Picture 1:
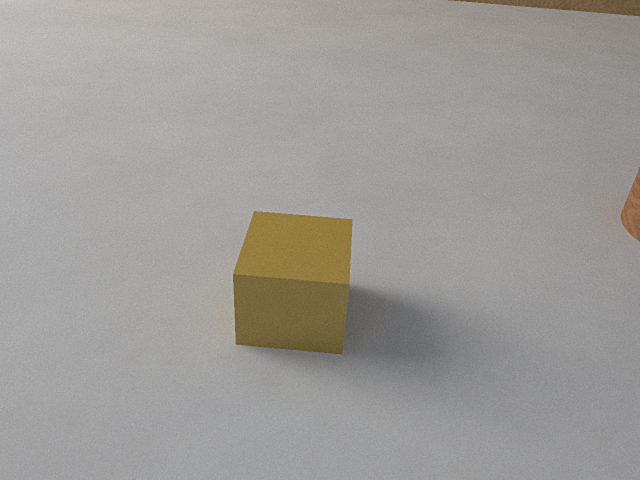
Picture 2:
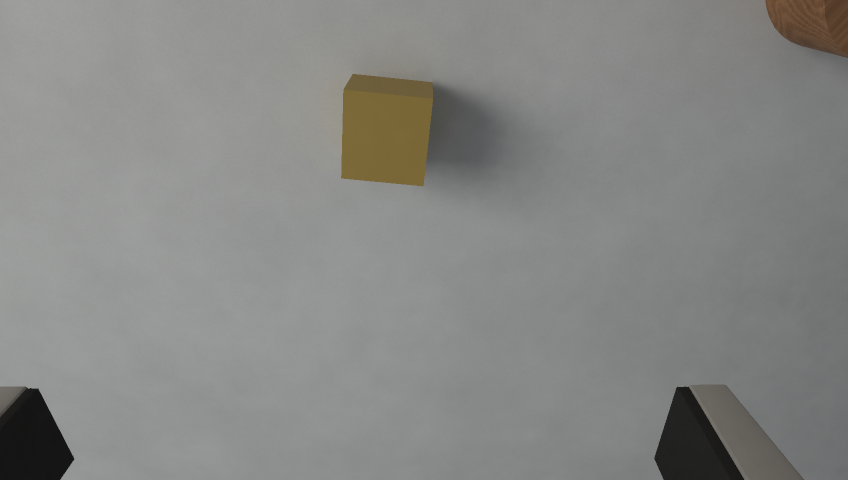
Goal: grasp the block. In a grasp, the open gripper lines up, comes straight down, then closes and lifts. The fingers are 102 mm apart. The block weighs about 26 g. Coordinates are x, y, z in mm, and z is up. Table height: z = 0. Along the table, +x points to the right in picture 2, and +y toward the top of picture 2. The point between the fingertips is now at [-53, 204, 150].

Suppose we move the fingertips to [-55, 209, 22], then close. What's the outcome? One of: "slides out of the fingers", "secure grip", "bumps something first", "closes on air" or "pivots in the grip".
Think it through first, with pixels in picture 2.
Open fingertips: [259, 144] and [527, 142]
Their height above the table: 22 mm
Way in: clear.
The fingers overlap it by 4 mm from their tips.
Width at the pads: 32 mm
Once gripped, the pads press on it head-on.
Weight: about 26 g
Center of mass: [387, 129], 3 mm horizontally from the middle of where it's gripped
The pads can hold that.
Answer: secure grip

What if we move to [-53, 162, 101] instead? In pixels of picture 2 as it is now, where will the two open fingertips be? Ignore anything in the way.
[213, 388] and [563, 387]
